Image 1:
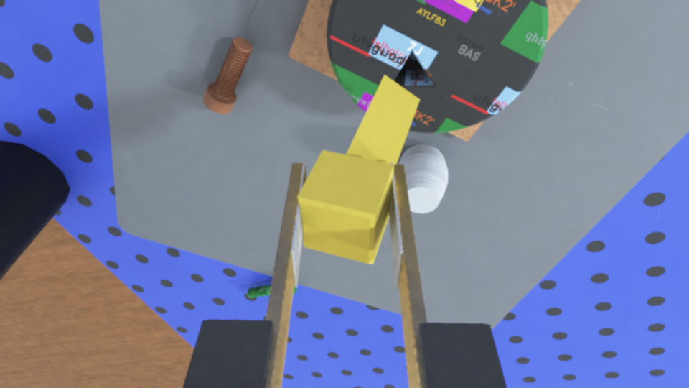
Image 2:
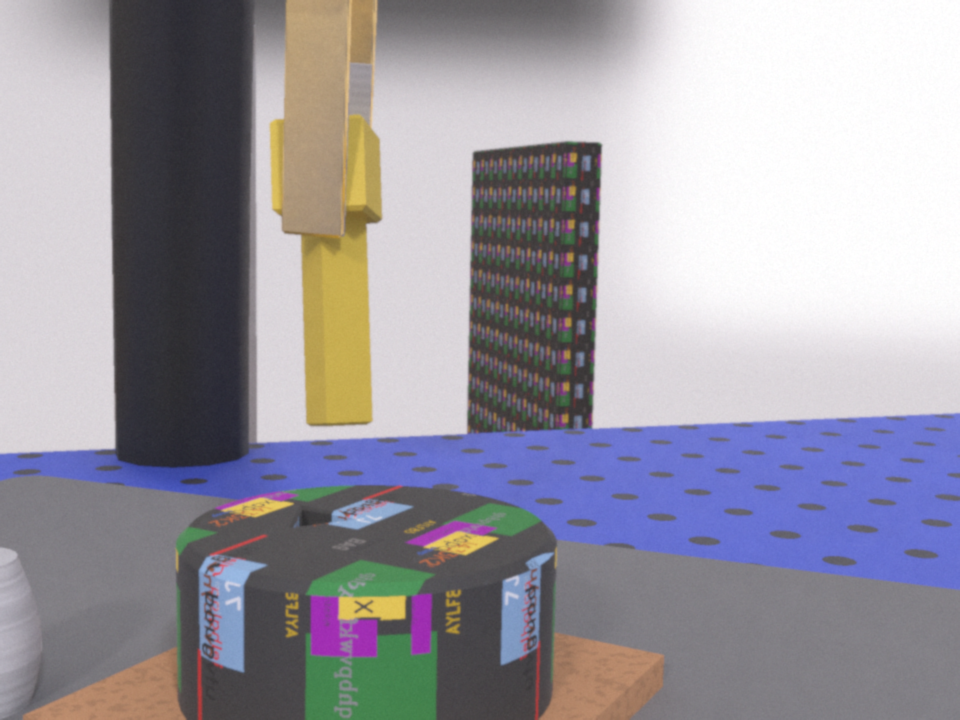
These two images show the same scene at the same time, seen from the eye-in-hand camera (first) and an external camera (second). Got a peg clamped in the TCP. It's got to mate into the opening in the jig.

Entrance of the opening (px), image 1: [412, 75]
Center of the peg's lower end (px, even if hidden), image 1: [396, 94]
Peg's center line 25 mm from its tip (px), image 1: [377, 137]
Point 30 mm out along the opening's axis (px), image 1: [408, 117]
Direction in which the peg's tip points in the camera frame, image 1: [0.31, -0.69, 0.65]
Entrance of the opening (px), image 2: [319, 516]
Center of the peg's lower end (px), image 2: [335, 425]
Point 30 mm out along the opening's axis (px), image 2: [320, 379]
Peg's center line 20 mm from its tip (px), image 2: [332, 334]
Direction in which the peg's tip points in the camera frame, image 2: [0.03, 1.00, -0.04]
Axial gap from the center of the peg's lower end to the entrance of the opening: 19.1 mm
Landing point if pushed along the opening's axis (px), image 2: [334, 511]
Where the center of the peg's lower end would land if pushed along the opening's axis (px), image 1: [399, 68]

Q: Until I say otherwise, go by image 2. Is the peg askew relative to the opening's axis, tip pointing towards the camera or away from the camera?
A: Towards

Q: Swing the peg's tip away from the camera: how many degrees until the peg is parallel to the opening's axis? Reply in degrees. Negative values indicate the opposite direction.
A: 10.3

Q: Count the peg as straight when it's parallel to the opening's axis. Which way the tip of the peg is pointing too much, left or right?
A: It points too much to the right.

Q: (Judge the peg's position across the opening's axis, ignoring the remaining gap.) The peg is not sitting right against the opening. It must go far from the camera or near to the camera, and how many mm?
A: Near to the camera, by 4.4 mm.

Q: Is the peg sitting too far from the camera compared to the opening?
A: Yes

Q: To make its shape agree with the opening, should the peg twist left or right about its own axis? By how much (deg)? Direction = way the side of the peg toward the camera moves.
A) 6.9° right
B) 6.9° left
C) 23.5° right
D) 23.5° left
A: D

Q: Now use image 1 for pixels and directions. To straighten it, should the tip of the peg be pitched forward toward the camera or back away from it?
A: The tip should be pitched back away from the camera.

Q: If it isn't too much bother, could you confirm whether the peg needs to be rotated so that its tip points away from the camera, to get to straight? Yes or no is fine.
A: Yes
